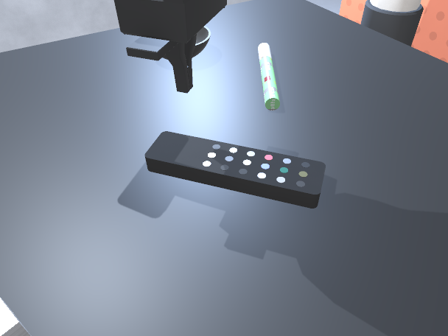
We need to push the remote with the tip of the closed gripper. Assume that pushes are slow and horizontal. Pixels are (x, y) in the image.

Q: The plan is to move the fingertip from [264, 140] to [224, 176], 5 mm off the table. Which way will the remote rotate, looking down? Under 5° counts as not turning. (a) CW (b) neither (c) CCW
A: b
